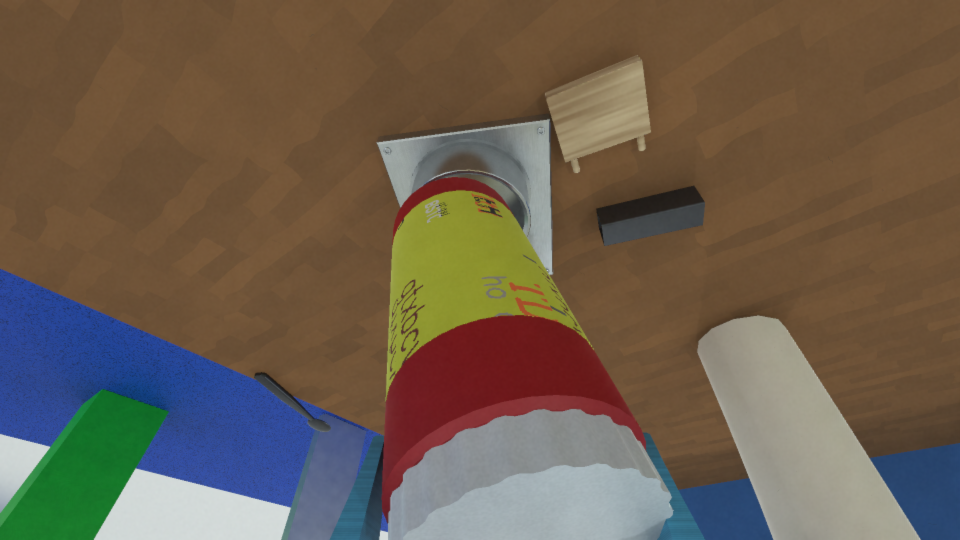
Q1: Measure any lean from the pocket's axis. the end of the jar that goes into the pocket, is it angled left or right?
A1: left

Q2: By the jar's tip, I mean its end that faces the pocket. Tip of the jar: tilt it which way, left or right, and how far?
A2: 9° to the right

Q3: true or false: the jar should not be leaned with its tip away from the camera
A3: true

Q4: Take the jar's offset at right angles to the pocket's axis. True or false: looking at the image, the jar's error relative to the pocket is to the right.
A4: False

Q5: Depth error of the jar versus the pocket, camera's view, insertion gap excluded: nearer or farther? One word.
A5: nearer
